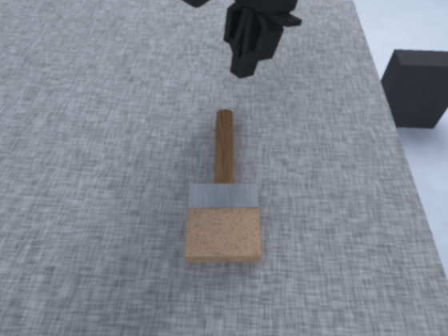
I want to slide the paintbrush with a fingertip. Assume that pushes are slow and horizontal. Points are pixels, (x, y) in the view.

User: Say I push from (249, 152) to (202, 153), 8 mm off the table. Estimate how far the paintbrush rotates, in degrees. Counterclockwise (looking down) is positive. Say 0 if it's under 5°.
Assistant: 29

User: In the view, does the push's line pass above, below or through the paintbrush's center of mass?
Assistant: Above it

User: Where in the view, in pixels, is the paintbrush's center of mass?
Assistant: (223, 193)

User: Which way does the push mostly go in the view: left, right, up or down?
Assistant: left
